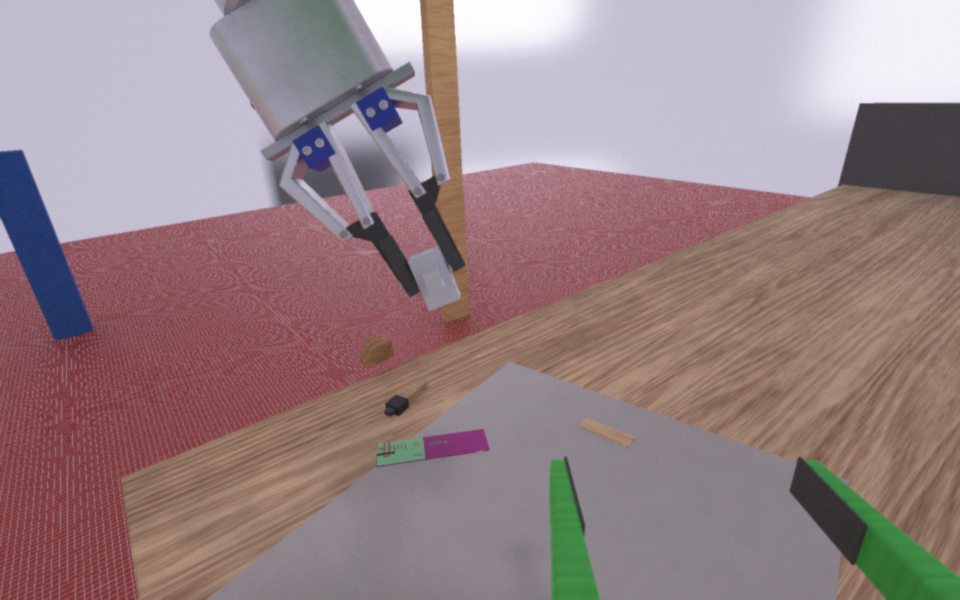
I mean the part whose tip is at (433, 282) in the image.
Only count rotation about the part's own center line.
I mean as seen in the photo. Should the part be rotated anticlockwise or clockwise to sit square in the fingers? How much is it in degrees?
anticlockwise, 8 deg
